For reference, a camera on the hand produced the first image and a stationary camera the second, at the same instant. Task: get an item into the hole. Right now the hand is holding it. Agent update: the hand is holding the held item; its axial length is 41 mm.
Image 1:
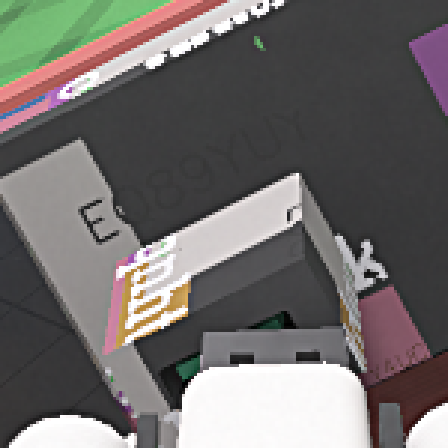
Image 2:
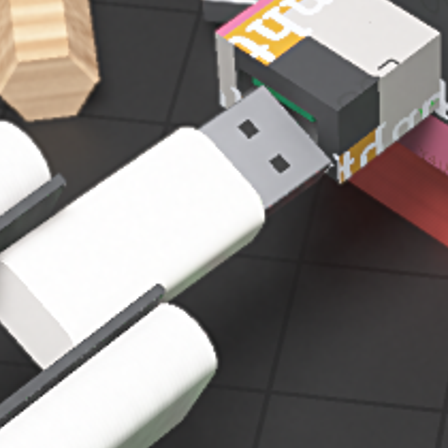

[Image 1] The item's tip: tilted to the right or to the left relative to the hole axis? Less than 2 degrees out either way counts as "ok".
ok
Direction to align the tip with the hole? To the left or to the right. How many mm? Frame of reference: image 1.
Left, 3.4 mm
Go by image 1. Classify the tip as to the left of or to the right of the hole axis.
Right
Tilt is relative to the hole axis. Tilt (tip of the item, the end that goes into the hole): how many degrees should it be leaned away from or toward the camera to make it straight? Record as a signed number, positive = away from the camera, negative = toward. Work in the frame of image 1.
-5°
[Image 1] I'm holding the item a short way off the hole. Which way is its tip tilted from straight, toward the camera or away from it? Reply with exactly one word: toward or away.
away
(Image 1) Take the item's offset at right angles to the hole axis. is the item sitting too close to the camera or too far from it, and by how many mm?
too close to the camera, 1.8 mm
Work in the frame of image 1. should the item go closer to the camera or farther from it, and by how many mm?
farther from the camera, 1.8 mm
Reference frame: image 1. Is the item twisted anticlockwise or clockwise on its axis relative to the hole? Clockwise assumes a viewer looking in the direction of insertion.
Clockwise
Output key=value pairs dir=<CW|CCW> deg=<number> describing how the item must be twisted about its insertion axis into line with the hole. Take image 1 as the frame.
dir=CCW deg=25
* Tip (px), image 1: (275, 354)
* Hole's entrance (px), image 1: (234, 363)
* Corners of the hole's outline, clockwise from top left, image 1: (156, 371), (286, 308), (312, 355), (183, 418)
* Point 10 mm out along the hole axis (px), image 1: (233, 429)
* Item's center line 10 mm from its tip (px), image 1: (275, 410)
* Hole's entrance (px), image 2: (278, 107)
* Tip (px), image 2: (291, 131)
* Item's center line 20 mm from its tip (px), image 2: (168, 218)
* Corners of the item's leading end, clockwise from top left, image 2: (263, 83), (333, 161), (320, 179), (250, 102)
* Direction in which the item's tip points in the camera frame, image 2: [0.63, -0.51, 0.59]
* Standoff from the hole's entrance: 1.7 mm
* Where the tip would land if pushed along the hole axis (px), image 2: (302, 123)
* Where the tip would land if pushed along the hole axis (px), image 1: (274, 343)
